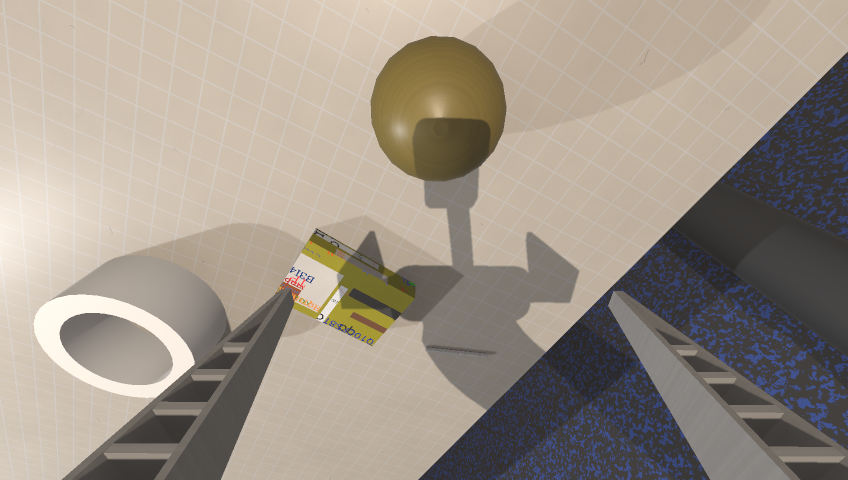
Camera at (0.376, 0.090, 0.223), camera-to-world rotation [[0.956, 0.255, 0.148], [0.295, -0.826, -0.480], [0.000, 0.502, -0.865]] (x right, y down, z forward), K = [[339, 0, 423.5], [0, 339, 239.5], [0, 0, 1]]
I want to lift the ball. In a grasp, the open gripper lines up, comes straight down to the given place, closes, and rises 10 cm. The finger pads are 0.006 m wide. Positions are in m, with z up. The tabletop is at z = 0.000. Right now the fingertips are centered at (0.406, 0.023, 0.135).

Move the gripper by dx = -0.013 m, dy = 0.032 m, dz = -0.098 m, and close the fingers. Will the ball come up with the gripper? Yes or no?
Yes

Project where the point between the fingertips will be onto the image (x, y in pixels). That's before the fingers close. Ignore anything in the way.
(436, 126)

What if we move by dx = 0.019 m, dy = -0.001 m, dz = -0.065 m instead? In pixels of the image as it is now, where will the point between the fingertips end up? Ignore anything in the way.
(476, 225)

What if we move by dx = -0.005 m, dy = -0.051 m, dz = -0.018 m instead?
(400, 352)
